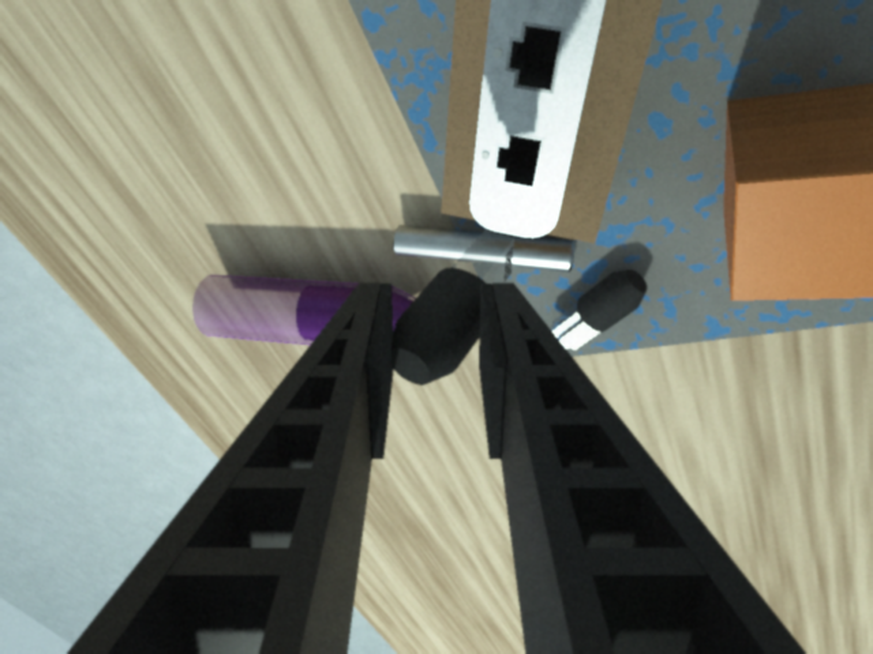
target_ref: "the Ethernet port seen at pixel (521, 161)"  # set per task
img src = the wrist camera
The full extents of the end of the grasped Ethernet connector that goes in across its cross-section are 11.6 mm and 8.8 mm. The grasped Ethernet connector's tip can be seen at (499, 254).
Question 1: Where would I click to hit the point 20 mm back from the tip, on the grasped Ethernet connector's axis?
(454, 310)

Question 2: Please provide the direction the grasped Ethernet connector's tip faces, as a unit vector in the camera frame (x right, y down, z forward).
[0.51, -0.63, 0.59]

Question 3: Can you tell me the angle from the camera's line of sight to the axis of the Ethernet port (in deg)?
30

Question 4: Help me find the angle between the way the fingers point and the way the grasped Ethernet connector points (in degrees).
36

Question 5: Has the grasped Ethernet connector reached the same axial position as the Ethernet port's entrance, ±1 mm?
no

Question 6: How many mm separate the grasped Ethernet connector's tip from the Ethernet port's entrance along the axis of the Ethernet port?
23.9 mm

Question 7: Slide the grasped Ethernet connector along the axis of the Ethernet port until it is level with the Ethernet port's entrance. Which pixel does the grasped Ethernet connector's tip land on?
(518, 196)

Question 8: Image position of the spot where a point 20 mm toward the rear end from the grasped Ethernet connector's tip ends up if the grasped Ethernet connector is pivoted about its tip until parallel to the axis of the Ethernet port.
(479, 314)

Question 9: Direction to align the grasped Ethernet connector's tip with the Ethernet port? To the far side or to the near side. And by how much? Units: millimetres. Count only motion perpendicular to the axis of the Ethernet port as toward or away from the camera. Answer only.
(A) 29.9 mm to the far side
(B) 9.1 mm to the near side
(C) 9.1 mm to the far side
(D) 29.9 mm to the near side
B

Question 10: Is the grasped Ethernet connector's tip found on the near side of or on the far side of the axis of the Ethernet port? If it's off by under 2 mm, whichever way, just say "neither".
far side

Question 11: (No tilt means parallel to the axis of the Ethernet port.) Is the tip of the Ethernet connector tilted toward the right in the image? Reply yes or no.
yes

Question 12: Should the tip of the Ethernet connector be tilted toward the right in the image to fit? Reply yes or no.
no

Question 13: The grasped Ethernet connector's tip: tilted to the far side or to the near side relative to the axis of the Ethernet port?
near side

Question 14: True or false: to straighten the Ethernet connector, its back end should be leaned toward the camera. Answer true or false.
true
